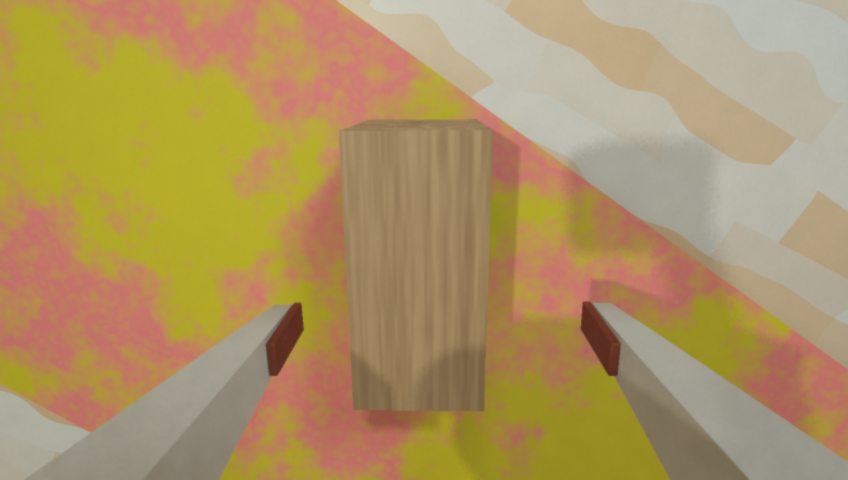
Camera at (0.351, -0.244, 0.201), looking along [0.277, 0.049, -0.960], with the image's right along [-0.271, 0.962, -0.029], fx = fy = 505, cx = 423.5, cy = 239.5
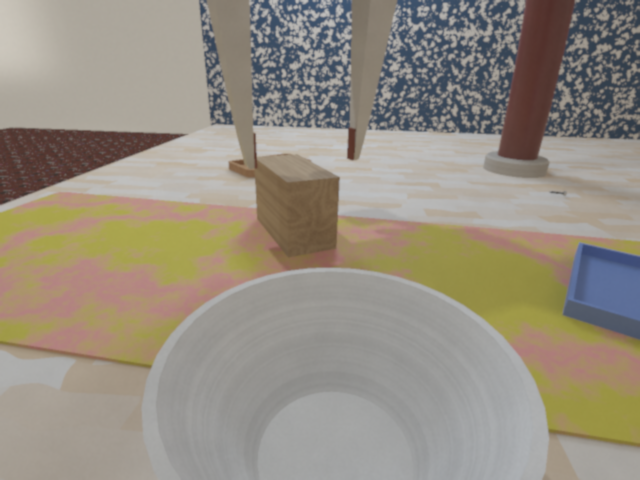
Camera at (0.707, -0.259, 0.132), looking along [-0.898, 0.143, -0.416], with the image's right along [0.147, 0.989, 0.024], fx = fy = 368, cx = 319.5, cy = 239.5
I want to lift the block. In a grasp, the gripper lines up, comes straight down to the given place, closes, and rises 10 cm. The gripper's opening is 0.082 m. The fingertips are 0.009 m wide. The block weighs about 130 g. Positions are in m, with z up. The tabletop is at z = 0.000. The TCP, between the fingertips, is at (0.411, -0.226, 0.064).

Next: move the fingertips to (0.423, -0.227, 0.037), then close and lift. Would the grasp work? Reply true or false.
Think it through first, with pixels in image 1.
Open fingertips: (313, 313) and (545, 313)
Their height above the table: 0.037 m
Way in: clear.
The fingers overlap it by 0.023 m from their tips.
Width at the pads: 0.042 m
Once gripped, the pads press on it head-on.
Weight: about 130 g
Center of mass: (420, 251), 0.021 m horizontally from the middle of where it's gripped
The pads can hold that.
Answer: true

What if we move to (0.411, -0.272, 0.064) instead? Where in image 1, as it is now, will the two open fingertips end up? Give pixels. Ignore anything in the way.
(151, 275) and (430, 273)

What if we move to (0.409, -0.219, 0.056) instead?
(332, 304) and (597, 303)

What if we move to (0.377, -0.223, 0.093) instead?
(311, 241) and (683, 238)

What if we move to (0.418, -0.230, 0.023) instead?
(315, 284) and (533, 283)
